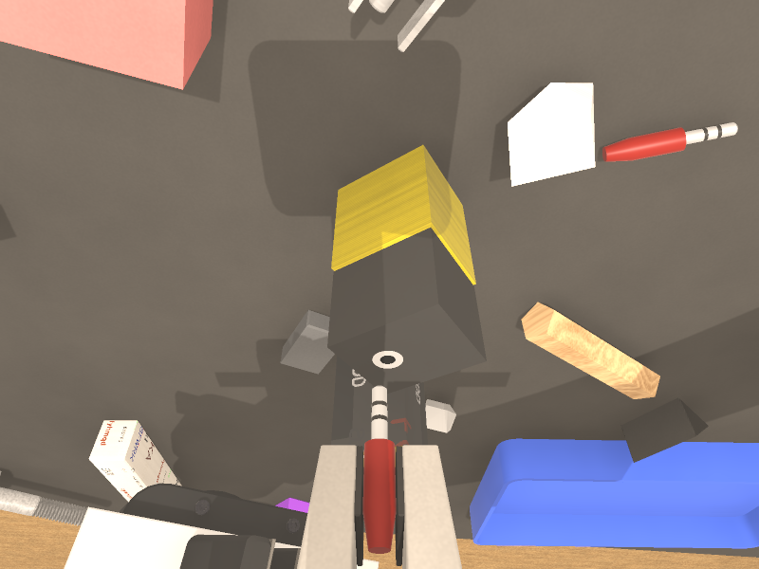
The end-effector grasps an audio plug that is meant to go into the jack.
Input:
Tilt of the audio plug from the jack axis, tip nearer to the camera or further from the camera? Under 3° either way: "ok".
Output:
ok
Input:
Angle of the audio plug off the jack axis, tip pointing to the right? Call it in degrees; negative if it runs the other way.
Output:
0
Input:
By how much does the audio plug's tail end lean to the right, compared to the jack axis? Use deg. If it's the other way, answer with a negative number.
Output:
0
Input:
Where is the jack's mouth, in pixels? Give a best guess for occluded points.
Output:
(387,359)
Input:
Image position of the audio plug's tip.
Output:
(379,388)
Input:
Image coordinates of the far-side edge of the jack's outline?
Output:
(387,364)
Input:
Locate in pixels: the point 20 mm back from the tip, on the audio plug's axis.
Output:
(379,473)
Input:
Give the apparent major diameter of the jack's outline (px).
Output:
15
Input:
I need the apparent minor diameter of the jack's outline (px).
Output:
9
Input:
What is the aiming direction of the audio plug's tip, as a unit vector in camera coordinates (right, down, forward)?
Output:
[0.00, -0.73, 0.68]
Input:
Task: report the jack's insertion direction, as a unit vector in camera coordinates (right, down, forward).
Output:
[0.00, -0.73, 0.68]
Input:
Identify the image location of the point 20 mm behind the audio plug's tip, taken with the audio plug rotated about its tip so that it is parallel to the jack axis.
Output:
(379,473)
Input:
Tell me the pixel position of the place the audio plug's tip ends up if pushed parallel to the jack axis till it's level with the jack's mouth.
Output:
(379,360)
